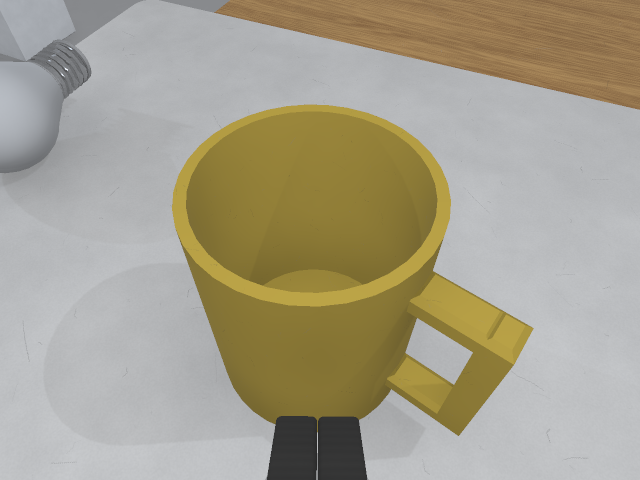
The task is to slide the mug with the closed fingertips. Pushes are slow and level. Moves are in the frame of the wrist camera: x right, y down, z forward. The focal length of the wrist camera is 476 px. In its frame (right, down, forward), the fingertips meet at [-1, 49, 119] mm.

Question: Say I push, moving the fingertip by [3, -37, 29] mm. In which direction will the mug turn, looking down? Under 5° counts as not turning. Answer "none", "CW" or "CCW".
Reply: none

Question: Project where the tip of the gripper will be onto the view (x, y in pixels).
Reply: [326, 278]

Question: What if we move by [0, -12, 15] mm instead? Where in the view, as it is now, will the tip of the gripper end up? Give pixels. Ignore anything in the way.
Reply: [317, 370]

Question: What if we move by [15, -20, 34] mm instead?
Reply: [364, 327]

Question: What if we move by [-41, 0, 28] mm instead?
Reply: [185, 395]
